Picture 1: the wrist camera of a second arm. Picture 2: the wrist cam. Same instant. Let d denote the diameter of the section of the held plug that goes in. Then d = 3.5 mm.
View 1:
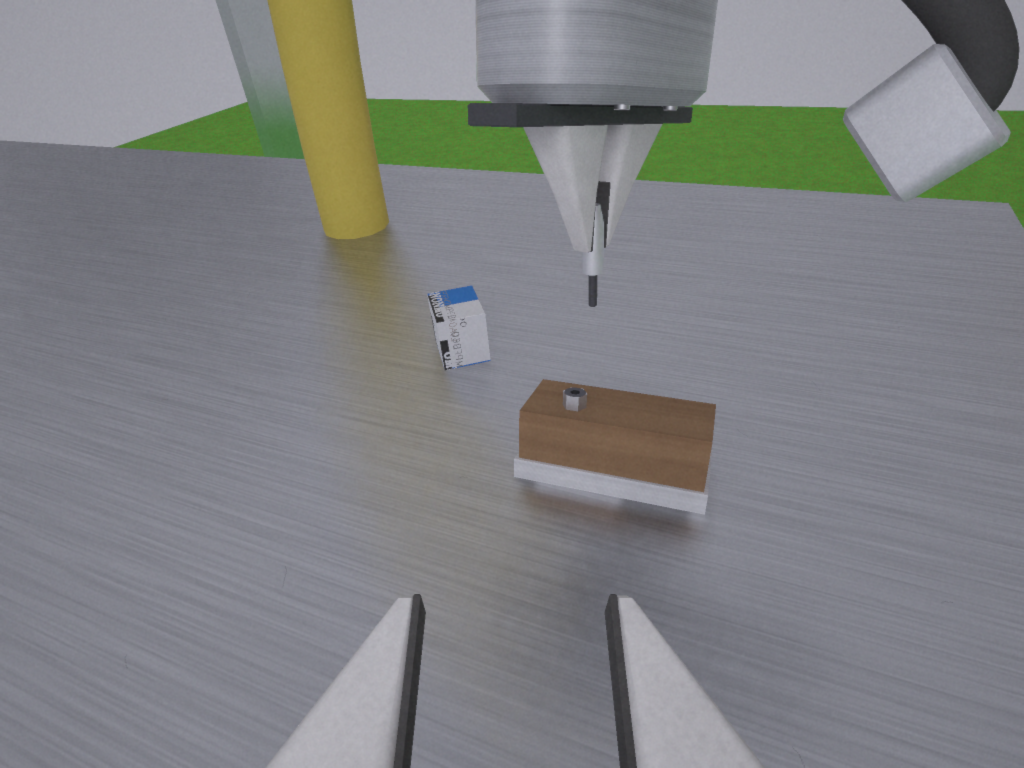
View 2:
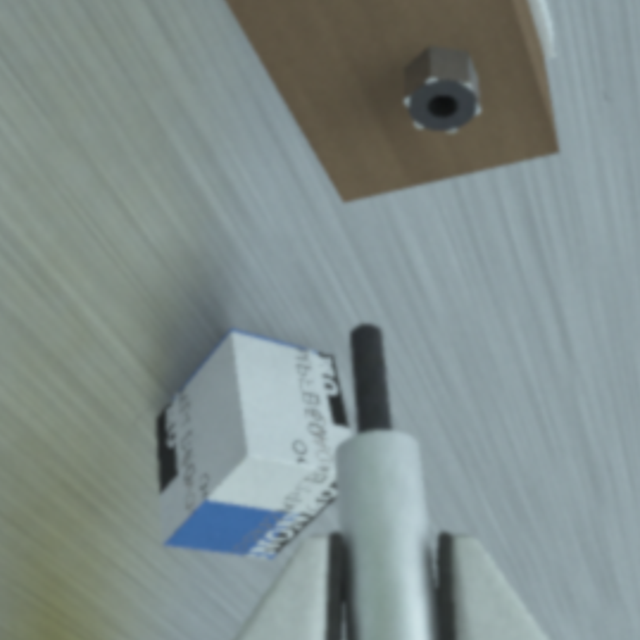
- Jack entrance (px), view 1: (575, 392)
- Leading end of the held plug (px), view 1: (592, 305)
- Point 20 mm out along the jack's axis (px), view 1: (577, 346)
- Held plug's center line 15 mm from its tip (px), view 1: (592, 269)
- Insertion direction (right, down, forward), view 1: [-0.01, 0.91, 0.42]
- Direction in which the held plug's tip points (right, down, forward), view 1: [0.06, 0.87, 0.48]
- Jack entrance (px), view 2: (442, 106)
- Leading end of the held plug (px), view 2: (365, 329)
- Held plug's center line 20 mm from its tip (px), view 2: (382, 510)
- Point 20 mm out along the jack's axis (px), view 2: (448, 224)
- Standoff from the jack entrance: 34.7 mm
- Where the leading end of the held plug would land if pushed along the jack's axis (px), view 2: (369, 105)
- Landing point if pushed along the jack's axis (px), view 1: (587, 385)
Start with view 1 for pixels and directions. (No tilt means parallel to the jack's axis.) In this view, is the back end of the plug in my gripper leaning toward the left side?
Yes
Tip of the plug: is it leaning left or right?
Right.
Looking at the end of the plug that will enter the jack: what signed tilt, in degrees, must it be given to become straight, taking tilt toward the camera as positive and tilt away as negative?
4°
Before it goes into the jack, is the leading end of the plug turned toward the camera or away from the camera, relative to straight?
away
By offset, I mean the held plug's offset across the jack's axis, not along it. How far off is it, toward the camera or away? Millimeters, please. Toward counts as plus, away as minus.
-8.0 mm
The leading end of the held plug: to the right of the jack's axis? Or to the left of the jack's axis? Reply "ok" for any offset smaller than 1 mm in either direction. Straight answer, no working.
Right
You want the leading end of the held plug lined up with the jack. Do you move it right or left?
Left
